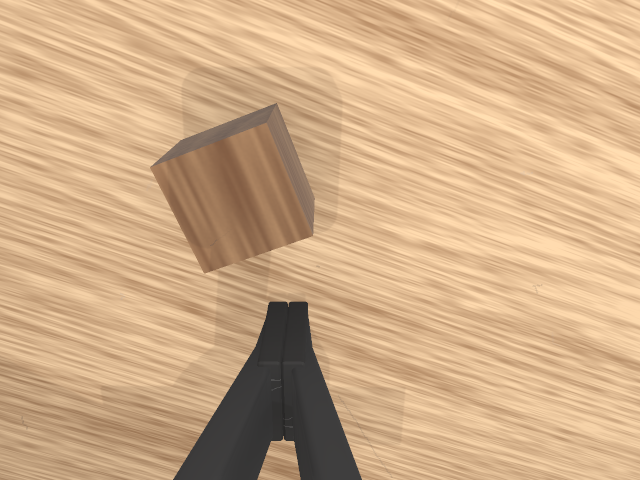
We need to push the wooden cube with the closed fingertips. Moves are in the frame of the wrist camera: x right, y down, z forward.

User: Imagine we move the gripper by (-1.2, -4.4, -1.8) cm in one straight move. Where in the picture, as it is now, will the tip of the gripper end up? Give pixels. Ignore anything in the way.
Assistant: (240, 188)

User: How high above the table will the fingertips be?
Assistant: 1.1 cm

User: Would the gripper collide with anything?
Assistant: Yes.
